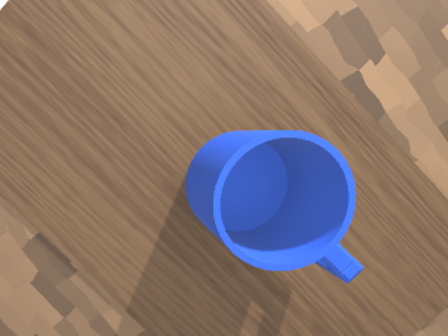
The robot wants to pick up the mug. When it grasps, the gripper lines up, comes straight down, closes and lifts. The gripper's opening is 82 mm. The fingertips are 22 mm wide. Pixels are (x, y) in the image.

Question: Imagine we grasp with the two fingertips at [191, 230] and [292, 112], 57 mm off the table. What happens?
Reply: It's held firmly, and lifts cleanly.
